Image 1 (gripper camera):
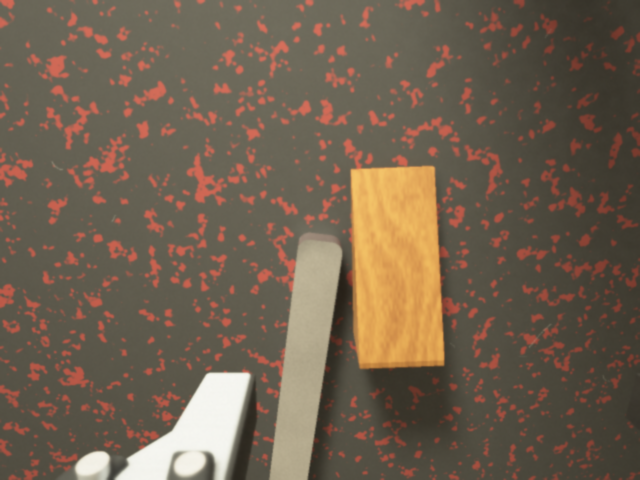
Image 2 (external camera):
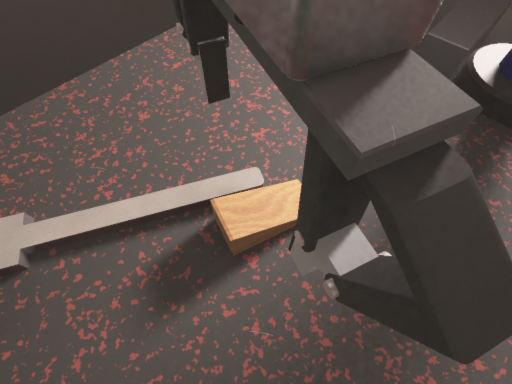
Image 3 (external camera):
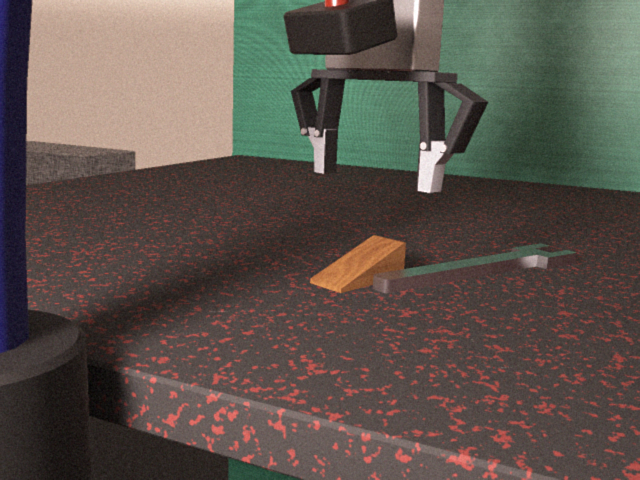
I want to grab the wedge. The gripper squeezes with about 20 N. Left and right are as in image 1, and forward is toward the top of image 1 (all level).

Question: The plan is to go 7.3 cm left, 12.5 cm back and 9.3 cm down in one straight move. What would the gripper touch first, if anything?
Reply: The table
